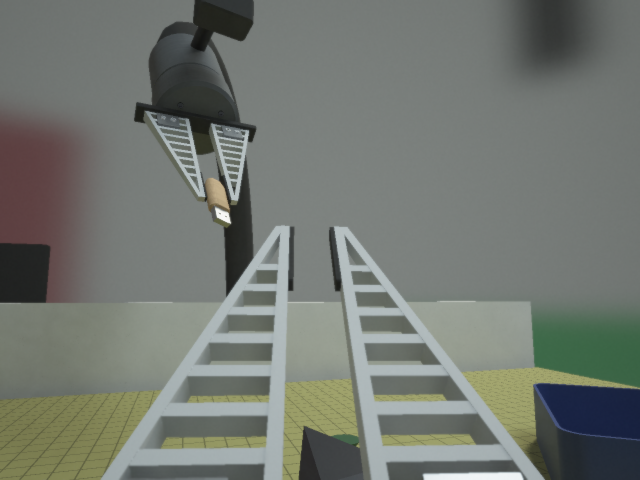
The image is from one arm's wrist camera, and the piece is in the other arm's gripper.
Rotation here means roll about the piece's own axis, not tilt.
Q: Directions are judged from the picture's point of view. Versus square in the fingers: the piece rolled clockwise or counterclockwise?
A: Clockwise
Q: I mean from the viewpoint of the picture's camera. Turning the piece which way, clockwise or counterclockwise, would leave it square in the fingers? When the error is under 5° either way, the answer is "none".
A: Counterclockwise
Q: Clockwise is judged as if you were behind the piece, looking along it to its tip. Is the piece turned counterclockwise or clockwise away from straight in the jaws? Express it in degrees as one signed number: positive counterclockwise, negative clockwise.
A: +25
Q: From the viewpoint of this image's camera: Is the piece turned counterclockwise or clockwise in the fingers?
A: Clockwise
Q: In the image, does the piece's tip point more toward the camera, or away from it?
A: Toward
